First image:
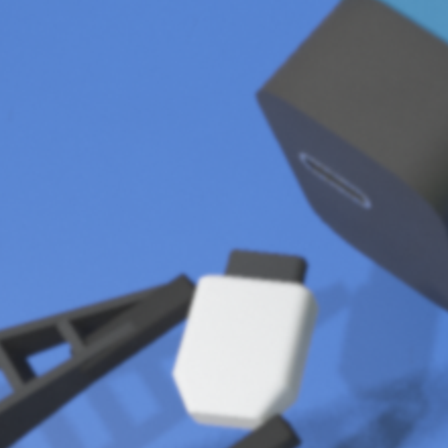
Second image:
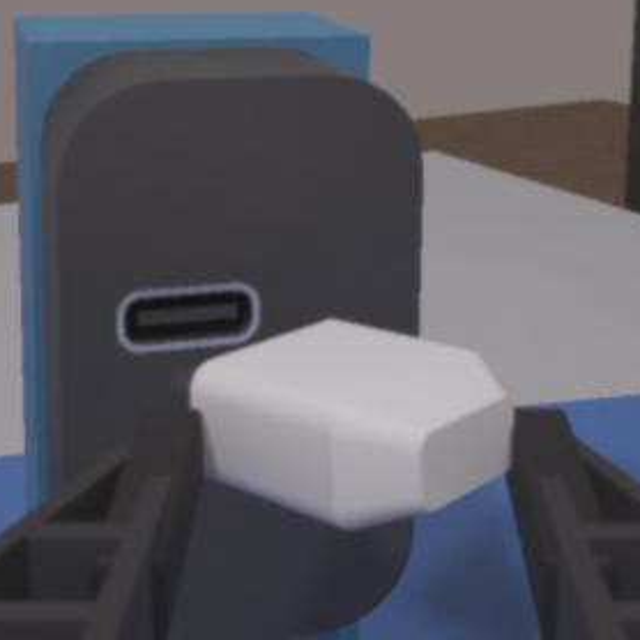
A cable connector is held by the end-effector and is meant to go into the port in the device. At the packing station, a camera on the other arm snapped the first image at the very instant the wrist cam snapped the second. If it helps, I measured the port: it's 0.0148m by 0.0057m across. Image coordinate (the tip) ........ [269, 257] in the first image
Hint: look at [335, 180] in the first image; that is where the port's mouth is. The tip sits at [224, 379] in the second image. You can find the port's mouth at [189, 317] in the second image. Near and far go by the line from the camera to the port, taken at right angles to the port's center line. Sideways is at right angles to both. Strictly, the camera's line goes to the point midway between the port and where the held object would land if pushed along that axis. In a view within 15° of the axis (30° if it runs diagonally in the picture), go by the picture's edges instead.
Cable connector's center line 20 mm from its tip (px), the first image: [243, 359]
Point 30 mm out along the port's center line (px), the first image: [227, 305]
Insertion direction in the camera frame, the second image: [-0.31, -0.16, 0.94]
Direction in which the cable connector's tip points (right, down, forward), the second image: [-0.72, -0.03, 0.69]
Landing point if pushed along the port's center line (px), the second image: [189, 318]
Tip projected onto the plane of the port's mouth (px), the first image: [335, 181]
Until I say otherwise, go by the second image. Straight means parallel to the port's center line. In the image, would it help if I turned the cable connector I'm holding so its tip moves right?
Yes
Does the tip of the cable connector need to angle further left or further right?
Further right
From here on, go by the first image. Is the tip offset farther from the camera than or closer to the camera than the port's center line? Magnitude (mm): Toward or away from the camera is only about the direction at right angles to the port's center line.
0.1 mm farther
